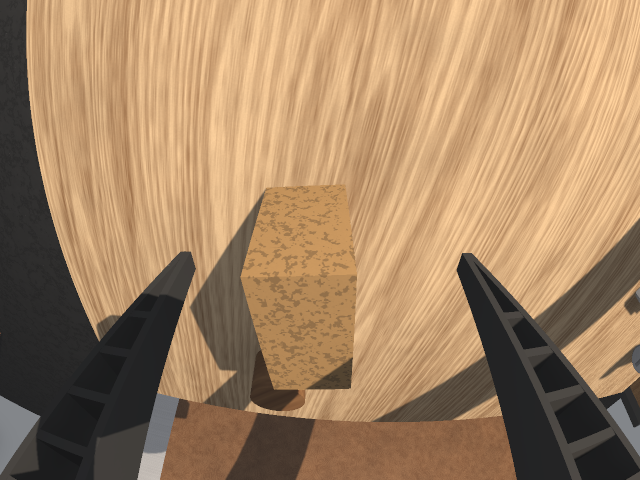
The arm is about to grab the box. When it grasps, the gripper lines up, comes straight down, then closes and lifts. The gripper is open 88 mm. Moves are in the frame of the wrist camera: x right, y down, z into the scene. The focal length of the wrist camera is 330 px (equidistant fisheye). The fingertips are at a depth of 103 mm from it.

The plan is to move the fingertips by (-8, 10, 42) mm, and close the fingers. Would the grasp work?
Yes.

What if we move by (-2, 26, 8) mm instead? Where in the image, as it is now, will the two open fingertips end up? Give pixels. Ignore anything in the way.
(199, 329) and (442, 331)

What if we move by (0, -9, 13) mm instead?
(206, 234) and (445, 236)
